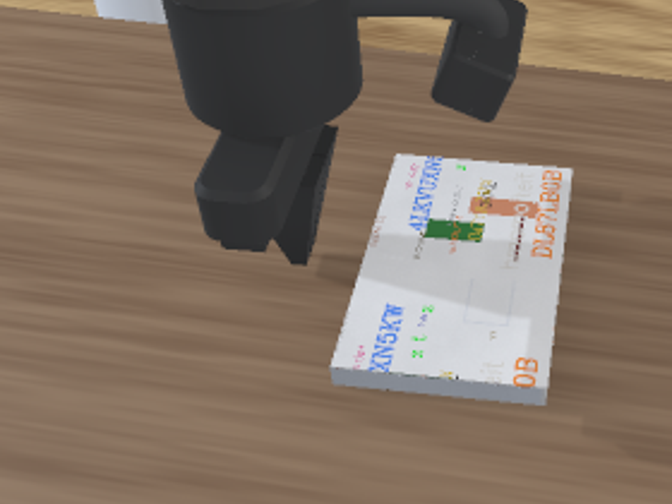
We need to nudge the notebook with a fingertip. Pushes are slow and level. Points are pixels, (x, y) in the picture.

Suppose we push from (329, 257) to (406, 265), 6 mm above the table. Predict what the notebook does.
It slides along with almost no turn.
